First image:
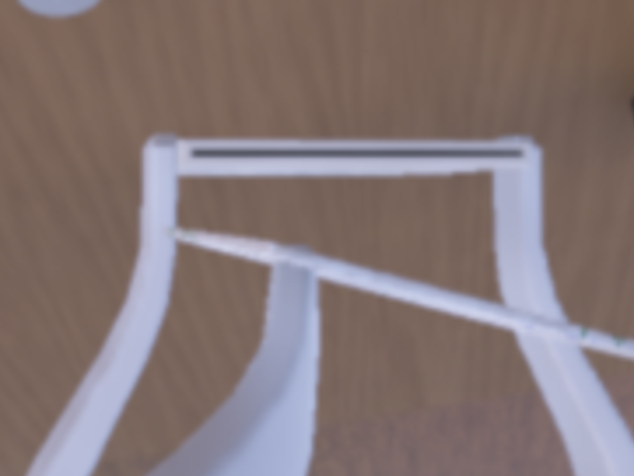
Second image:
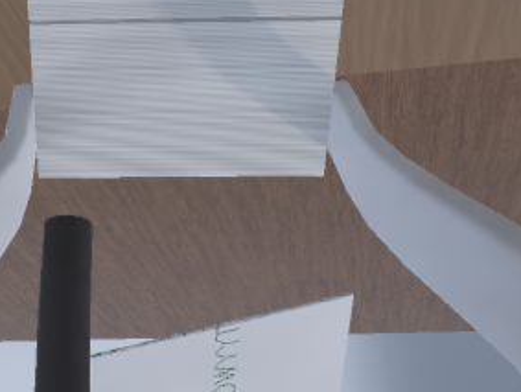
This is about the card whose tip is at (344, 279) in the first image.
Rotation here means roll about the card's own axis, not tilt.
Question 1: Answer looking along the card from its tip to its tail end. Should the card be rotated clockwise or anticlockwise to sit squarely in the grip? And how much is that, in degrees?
clockwise, 16°
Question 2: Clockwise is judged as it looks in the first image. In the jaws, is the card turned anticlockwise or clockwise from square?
clockwise
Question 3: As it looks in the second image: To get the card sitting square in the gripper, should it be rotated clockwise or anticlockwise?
clockwise
